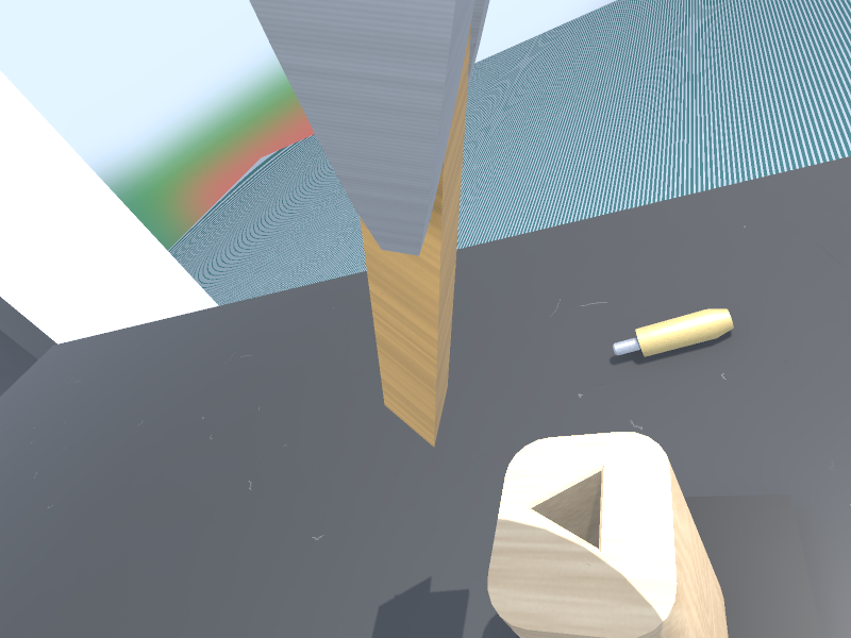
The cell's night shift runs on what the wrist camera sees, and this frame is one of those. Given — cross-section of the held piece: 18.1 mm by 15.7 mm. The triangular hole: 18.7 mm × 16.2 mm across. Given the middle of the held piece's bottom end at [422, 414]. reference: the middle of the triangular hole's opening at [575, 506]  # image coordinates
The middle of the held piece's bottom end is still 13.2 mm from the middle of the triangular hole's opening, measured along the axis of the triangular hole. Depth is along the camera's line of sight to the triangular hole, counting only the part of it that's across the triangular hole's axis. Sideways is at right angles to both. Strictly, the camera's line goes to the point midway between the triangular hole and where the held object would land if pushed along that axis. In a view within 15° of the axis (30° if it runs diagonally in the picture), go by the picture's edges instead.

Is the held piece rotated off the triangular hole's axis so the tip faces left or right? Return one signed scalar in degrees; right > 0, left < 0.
-17
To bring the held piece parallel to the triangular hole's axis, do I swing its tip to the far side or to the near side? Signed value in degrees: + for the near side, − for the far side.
28
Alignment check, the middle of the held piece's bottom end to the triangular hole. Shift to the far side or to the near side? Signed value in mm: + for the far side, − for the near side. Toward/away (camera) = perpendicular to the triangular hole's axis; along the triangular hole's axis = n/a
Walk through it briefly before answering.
Tip at [422, 414], triangular hole at [575, 506]
Gap along the axis ≈ 13.2 mm
Pushed straight in, it lands at [443, 442]
Its miss has a component of 126.4 px to the far side
Scale that way ≈ 3.12 px/mm
Offset = 126.4 / 3.12 = 40.5 mm
Answer: -40.5
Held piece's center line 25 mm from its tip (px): [421, 367]
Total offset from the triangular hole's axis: 44.2 mm
